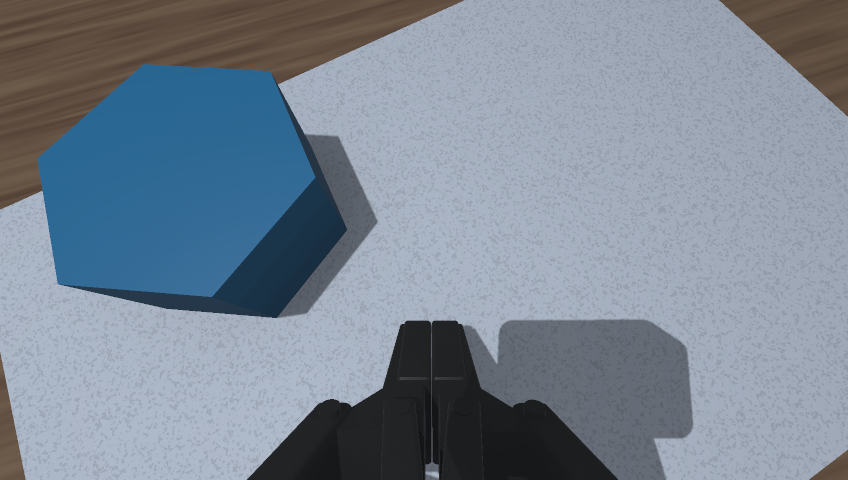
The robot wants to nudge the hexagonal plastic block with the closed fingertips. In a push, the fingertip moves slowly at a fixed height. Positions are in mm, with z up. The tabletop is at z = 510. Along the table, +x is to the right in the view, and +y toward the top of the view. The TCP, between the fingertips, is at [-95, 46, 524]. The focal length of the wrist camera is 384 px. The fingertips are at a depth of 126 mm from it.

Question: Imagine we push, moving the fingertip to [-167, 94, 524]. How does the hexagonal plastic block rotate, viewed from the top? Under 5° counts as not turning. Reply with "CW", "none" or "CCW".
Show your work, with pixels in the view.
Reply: The push goes from [431, 356] to [238, 219].
In the view, it goes mostly left.
The center of mass is at [214, 199]. Projected to the push's height, it's at [227, 209].
The push's line passes through the center of mass.
Pushing left, through the center of mass, slides it with almost no turn.
Answer: none

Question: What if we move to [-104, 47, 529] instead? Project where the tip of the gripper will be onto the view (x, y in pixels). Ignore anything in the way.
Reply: [404, 350]

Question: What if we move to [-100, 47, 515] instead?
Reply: [419, 353]

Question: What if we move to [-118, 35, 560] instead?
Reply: [332, 401]

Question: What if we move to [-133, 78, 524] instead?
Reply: [324, 262]
